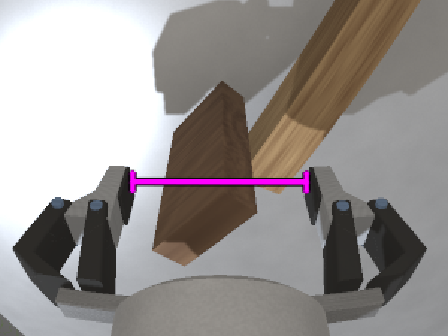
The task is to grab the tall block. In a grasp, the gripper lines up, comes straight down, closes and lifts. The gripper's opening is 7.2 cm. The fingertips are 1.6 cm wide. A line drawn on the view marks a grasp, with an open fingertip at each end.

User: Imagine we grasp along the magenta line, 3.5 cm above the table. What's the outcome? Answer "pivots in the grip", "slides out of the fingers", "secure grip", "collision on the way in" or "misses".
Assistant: secure grip
